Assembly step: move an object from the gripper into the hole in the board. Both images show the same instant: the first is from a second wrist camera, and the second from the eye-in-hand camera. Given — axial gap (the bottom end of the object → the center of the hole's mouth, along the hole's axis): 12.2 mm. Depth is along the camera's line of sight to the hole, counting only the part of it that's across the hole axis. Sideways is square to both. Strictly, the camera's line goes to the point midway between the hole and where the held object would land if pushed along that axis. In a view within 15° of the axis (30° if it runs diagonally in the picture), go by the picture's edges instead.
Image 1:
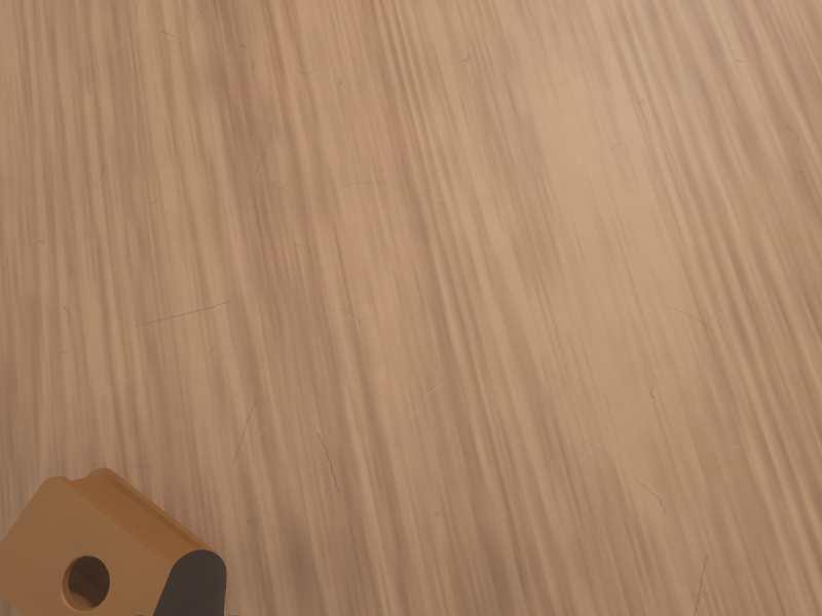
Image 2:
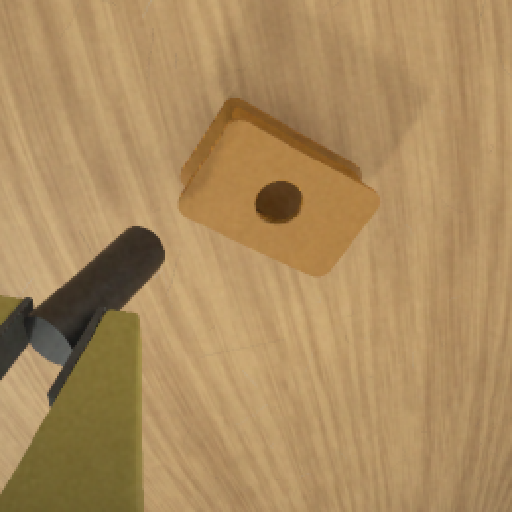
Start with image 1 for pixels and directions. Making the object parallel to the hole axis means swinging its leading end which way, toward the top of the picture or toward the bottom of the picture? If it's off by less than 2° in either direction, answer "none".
Down
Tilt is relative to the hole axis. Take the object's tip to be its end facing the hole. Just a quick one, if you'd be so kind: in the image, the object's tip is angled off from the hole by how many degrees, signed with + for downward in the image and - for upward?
-11.7°
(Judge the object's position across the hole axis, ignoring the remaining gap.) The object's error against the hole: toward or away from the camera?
Toward
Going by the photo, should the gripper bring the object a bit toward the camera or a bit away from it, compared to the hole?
A bit away from the camera, 37.5 mm.
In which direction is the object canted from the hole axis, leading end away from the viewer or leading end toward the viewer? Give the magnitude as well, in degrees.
21.0° away
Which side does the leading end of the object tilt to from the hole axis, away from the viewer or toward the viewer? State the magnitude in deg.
21.0° away
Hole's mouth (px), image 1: [84, 583]
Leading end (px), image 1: [197, 578]
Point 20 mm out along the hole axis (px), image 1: [25, 612]
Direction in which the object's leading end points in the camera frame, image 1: [-0.31, 0.16, 0.94]
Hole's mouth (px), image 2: [279, 203]
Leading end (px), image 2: [143, 248]
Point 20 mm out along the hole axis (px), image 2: [290, 238]
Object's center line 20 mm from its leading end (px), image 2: [104, 286]
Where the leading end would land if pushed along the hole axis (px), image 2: [147, 226]
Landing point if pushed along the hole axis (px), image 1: [220, 563]
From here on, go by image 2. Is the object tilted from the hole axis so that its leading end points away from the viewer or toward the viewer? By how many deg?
1.0° away
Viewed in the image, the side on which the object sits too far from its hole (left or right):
Left
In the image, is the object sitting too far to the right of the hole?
No
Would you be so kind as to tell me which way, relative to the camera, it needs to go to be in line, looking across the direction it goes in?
Toward the camera
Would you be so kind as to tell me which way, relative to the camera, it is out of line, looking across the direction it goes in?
Away from the camera
